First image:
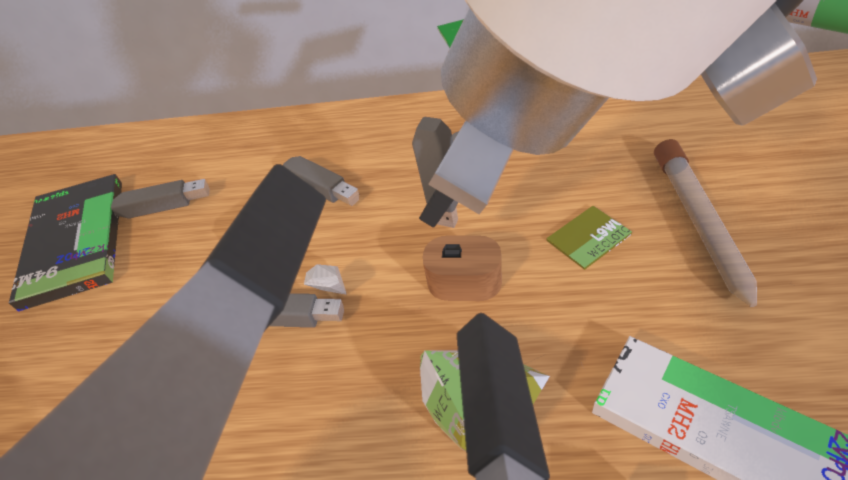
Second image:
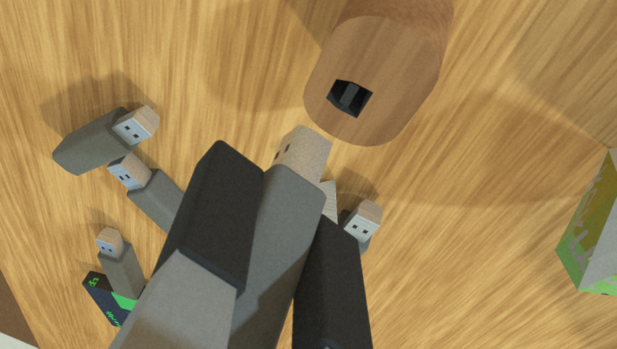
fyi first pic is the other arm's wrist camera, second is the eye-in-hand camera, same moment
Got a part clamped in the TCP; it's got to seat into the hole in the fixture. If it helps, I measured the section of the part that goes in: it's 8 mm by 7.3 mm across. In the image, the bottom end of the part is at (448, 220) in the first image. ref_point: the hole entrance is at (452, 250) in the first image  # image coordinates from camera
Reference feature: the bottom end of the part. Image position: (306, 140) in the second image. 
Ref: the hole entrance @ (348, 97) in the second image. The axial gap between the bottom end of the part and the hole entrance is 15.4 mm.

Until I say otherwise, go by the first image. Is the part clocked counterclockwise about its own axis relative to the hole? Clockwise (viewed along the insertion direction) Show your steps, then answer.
Across its tip, its midline runs from (439, 218) to (457, 222)
Matched to the hole, that would run from (439, 220) to (457, 219)
So it's rolled about 17° clockwise
Answer: No
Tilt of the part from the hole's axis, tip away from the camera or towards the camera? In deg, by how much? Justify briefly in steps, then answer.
Tip at (448, 220)
50 mm back along its center line: (429, 129)
If it were straight, that would be at (436, 124)
The difference has a component of 3.0 px towards the camera
At about 1.71 px/mm, that's 3.0 / 1.71 = 1.8 mm
Its back end leans asin(1.8 / 50) = 2° that way, so its tip points away from the camera
Answer: 2 degrees away
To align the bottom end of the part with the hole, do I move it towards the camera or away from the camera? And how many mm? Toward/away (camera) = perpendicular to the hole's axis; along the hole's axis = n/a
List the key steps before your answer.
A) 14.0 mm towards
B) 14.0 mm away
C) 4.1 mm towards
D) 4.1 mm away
The first image: tip at (448, 220), hole at (452, 250)
The second image: tip at (306, 140), hole at (348, 97)
Let g be the gap along the axis, d the offset away from the first image's camera, and s the offset to the right in the first image
s ≈ 0.2 mm
In the first image it looks 13.1 mm out along the axis: 0.65 g + 0.76 d = 13.1
In the second image it looks -4.1 mm across the axis (right is positive): -1.0 d - 0.07 s = -4.1
Solving: g = 15.4 mm, d = 4.1 mm
Answer: C
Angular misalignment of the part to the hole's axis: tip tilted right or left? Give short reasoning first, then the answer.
Tip at (448, 220)
50 mm back along its center line: (429, 129)
If it were straight, that would be at (436, 124)
The difference has a component of 6.9 px left
At about 2.8 px/mm, that's 6.9 / 2.8 = 2.5 mm
Its back end leans asin(2.5 / 50) = 3° that way, so its tip points right
Answer: Right
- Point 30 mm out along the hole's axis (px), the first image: (445, 202)
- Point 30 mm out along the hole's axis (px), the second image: (302, 206)
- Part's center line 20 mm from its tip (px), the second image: (272, 225)
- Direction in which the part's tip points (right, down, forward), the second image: [0.29, -0.77, 0.58]
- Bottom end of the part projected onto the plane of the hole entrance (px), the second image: (329, 89)
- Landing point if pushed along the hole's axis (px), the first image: (451, 243)
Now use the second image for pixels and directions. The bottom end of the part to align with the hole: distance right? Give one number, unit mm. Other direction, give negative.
+4.1
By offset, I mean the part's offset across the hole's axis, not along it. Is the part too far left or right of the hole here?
left
